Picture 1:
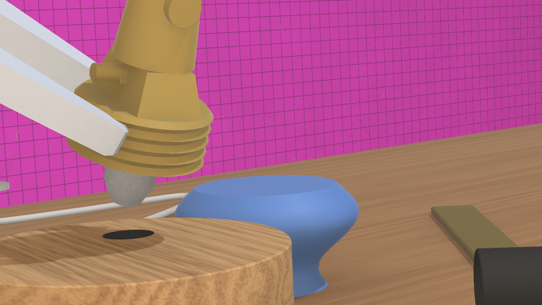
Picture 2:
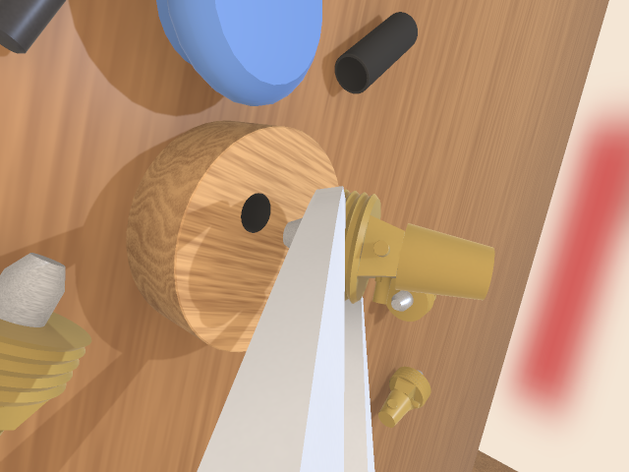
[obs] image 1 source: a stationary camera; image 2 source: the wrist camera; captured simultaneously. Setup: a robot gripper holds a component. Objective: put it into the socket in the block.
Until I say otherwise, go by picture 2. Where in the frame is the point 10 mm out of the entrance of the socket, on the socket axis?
(279, 220)

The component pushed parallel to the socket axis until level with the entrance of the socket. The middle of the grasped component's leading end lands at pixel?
(265, 226)

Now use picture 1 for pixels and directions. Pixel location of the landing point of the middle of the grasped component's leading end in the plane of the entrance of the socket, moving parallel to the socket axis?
(127, 239)

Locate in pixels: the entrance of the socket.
(128, 234)

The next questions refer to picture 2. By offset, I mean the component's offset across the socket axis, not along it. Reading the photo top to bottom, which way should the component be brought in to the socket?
Toward the top

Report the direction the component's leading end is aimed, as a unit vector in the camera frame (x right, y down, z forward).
[-0.94, -0.19, 0.28]

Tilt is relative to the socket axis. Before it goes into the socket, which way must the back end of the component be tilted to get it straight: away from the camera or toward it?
The back end must be tilted 19° toward the camera.

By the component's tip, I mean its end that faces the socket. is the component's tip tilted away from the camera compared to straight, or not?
no

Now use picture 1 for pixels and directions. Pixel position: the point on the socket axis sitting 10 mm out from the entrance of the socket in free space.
(125, 194)

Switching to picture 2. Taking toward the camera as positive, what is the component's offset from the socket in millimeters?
-6.0 mm

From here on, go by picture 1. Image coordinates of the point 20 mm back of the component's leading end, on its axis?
(140, 122)

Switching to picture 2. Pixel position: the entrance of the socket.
(256, 213)

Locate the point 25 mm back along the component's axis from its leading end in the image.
(365, 249)

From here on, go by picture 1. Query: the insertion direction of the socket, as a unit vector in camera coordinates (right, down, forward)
[0.04, 0.99, 0.12]

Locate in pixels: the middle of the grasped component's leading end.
(125, 200)

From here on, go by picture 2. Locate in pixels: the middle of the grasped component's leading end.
(287, 233)
